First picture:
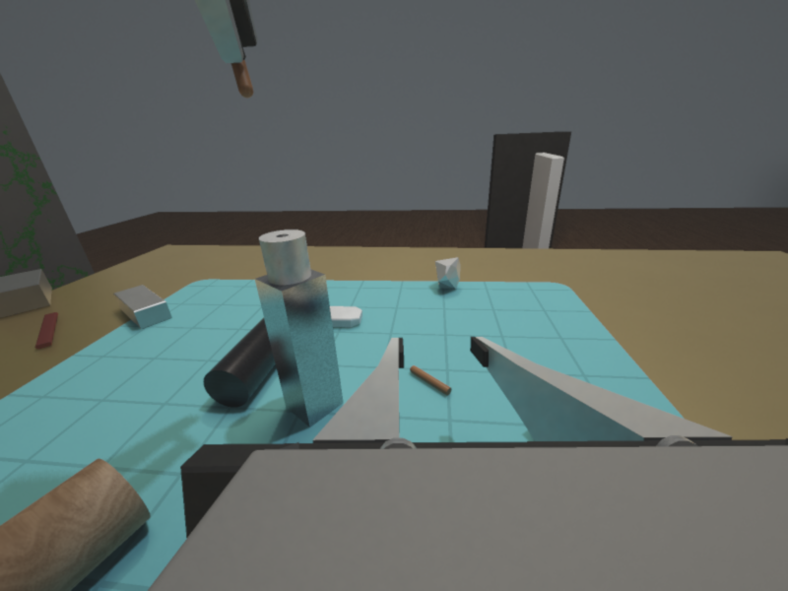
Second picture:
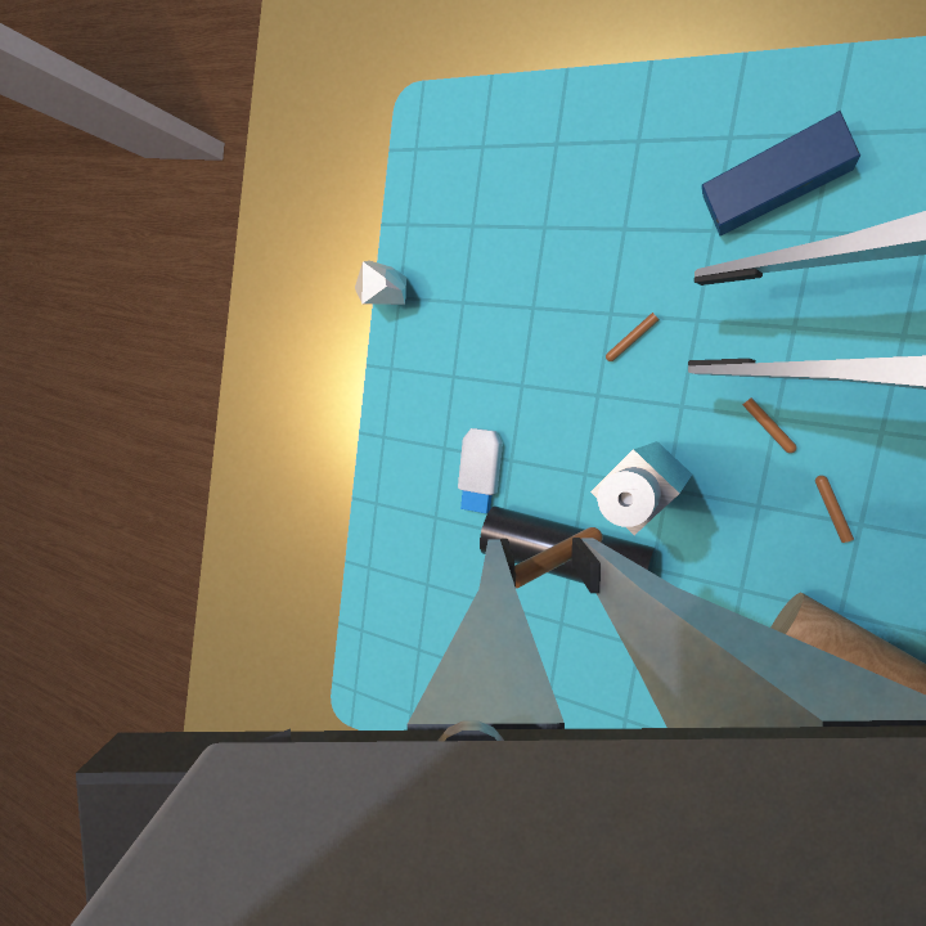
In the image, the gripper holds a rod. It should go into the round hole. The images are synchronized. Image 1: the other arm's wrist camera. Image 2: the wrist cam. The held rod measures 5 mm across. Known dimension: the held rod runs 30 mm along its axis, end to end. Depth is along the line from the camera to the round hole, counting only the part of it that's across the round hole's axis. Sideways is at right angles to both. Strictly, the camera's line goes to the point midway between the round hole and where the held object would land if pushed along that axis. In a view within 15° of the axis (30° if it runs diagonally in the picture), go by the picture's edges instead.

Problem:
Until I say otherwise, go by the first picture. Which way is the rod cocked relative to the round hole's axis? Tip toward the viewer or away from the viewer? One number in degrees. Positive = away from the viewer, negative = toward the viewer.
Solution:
-33

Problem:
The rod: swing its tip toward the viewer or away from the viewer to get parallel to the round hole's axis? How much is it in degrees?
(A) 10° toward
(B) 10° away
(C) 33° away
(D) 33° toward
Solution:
C

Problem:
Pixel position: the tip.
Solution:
(247, 96)

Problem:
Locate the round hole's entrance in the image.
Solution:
(282, 235)

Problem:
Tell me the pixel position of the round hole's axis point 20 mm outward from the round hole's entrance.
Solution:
(272, 186)

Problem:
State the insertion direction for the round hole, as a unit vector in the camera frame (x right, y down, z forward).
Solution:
[0.04, 0.90, 0.44]

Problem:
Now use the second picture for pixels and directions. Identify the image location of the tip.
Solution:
(598, 533)

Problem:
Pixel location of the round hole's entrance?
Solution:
(625, 499)

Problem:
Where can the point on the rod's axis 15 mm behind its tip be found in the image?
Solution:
(557, 555)

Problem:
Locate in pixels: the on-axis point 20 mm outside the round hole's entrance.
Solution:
(615, 507)

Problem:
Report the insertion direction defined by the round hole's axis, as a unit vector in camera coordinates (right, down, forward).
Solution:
[0.41, -0.07, 0.91]

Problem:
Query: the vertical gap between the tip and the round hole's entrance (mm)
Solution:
51.0

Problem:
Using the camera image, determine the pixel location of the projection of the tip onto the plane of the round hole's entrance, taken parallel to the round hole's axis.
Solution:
(629, 506)

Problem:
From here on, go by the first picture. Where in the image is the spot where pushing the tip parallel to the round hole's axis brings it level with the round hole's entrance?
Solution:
(275, 236)
